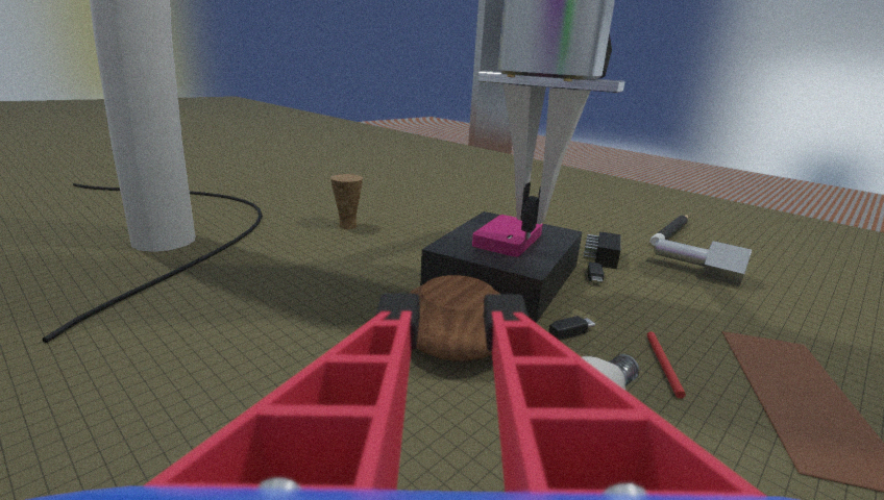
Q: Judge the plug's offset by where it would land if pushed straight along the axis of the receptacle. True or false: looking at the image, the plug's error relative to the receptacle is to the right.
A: True

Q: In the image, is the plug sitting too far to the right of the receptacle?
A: Yes

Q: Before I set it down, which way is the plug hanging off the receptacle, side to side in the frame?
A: Right

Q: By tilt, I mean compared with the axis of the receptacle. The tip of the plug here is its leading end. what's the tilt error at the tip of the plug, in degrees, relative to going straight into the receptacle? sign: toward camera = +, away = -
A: -7°

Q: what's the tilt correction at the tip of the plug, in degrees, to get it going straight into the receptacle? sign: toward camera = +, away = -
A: +7°
